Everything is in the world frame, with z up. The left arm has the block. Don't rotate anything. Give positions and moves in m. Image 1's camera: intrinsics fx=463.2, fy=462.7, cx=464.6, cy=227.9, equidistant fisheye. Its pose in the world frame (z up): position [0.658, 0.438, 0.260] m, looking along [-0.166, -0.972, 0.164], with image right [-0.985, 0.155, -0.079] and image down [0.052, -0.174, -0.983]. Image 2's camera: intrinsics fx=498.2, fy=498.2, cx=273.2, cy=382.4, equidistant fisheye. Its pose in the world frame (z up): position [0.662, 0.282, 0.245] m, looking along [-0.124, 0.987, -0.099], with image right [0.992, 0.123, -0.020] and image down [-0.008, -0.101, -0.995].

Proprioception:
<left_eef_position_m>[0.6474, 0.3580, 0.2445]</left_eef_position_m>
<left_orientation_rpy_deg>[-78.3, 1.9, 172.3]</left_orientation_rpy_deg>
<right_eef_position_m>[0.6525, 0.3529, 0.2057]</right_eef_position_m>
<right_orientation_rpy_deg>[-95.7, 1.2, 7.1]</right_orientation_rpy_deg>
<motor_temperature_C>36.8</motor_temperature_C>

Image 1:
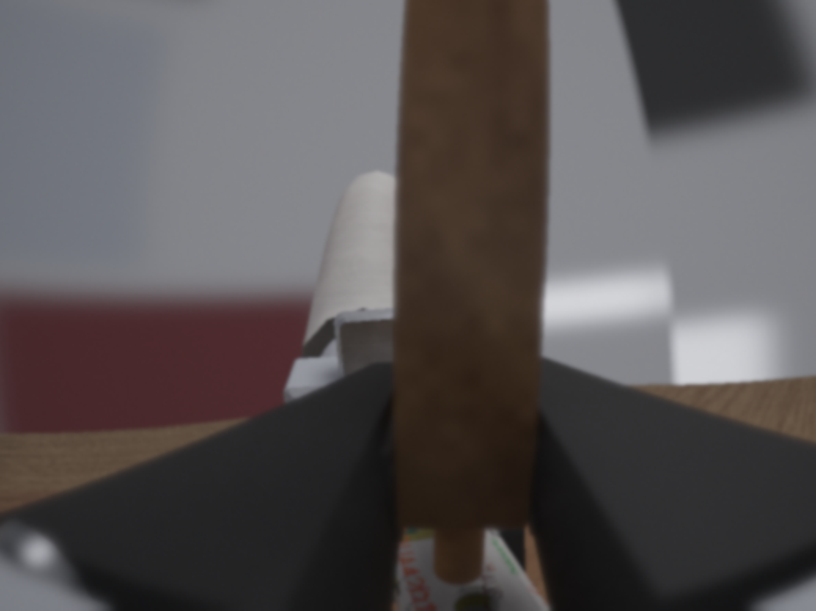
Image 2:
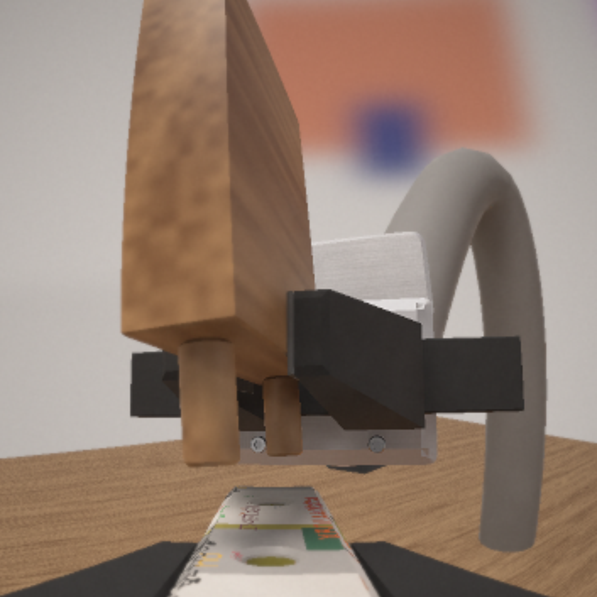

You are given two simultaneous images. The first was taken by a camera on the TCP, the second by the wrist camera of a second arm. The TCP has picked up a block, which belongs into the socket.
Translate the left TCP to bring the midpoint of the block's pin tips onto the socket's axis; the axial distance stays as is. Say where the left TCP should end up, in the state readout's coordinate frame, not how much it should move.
[0.6499, 0.3568, 0.2447]

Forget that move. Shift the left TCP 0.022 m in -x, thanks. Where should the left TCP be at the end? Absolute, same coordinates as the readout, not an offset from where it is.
[0.6254, 0.3580, 0.2445]
